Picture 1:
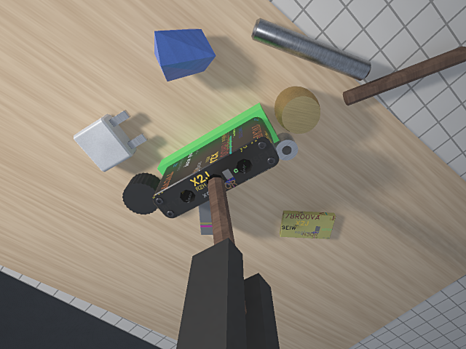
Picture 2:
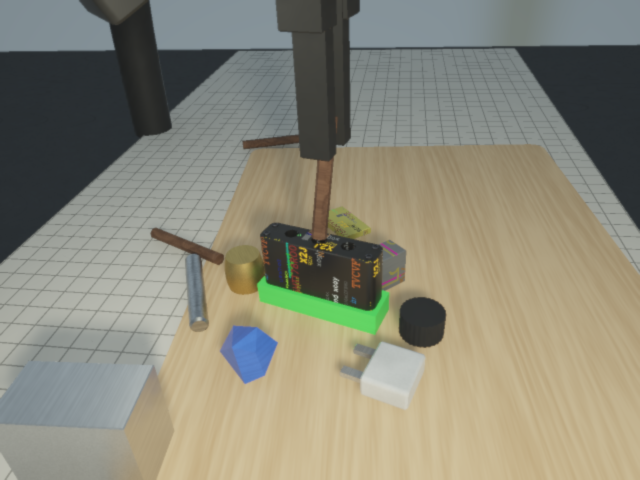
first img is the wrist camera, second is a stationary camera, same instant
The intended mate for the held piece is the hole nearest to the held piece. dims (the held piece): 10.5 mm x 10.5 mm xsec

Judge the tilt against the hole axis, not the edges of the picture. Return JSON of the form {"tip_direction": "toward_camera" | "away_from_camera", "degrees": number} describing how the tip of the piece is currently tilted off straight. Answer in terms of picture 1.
{"tip_direction": "toward_camera", "degrees": 13}
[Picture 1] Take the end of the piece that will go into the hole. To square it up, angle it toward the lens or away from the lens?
Away from the lens
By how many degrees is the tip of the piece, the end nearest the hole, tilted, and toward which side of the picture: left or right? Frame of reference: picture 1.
10° to the left
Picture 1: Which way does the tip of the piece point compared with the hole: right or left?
Left
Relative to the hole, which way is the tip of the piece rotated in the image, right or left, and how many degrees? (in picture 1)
Left, 10 degrees
